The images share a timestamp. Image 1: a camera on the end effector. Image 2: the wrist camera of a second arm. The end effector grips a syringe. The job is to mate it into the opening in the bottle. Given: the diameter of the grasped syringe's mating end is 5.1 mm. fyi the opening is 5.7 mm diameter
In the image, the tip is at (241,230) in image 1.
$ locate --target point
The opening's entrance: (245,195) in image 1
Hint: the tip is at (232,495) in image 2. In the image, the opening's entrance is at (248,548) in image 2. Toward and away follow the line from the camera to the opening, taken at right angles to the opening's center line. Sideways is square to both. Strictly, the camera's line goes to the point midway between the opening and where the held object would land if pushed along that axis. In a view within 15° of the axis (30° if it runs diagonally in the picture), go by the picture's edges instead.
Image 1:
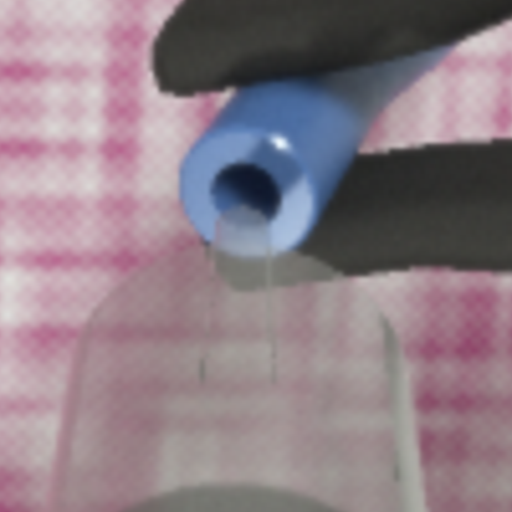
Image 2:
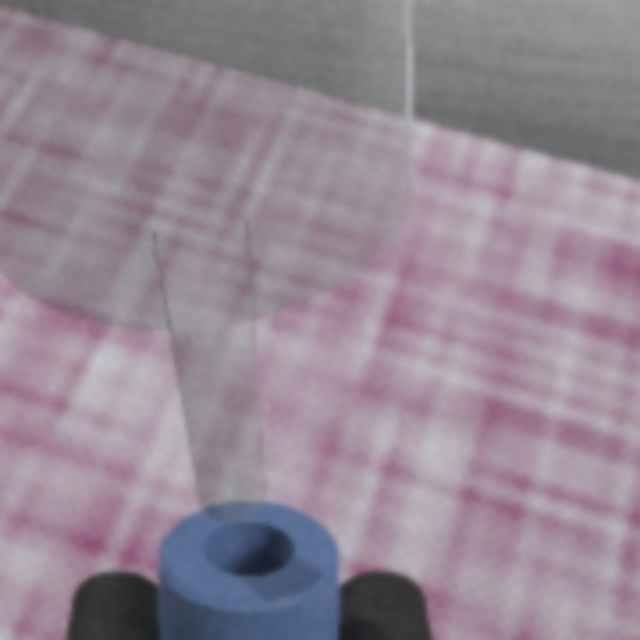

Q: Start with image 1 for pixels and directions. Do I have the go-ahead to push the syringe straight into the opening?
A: Not yet. Swing the syringe's rear end 14° left and 8° farther from the camera, pivoting on its tip. Move the syringe 1.2 mm left. Then slide it straight in.
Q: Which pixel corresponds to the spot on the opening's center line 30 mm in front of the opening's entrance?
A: (109,395)
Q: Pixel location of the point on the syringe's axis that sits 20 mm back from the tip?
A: (238,370)
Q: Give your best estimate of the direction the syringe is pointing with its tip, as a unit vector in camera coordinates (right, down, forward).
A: [0.03, -0.35, 0.94]
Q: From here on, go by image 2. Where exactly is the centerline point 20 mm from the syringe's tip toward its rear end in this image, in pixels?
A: (200,233)
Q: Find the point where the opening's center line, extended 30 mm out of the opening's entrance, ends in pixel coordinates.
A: (248,79)
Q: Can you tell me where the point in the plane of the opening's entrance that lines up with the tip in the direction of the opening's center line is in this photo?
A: (233,555)
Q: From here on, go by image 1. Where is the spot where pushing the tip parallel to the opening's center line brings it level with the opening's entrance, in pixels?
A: (257,206)
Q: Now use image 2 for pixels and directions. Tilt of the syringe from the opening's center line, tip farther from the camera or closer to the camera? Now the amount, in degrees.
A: 16° farther
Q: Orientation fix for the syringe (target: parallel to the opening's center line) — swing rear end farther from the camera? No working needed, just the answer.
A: Yes
